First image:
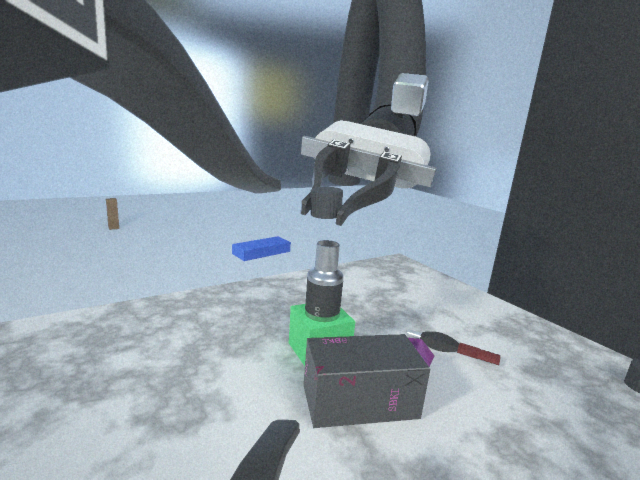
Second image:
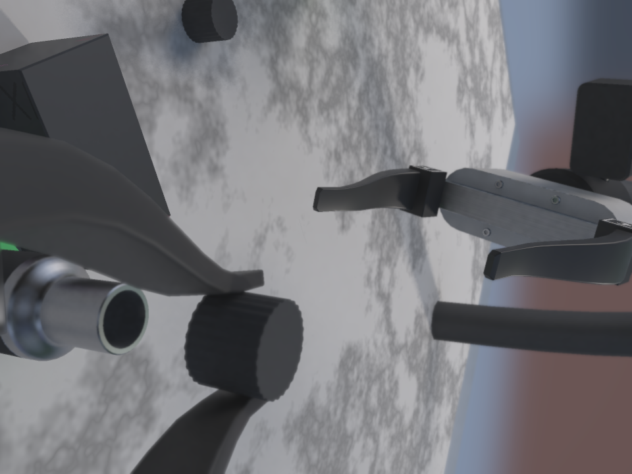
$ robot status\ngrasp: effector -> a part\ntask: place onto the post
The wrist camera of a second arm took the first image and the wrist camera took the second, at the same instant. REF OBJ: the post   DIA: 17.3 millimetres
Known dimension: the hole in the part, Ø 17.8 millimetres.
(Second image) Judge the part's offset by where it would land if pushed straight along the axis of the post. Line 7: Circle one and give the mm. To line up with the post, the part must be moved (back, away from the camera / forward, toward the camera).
Forward, toward the camera, 4.9 mm
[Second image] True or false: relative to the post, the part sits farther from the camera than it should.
True
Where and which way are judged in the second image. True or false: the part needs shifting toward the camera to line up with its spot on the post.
True
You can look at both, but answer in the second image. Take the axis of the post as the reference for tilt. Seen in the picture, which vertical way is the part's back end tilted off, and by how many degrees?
Down, 2°
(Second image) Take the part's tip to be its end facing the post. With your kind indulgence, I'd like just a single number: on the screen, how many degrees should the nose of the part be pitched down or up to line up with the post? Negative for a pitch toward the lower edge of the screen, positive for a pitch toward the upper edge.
-2°
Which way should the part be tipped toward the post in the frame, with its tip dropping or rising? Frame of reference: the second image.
dropping
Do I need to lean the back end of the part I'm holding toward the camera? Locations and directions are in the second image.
Yes.
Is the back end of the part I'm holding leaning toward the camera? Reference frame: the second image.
No.
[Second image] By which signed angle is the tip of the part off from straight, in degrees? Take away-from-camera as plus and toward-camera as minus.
-4°
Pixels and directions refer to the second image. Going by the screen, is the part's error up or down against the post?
The error is down on the screen.
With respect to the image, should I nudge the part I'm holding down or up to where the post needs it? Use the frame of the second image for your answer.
up
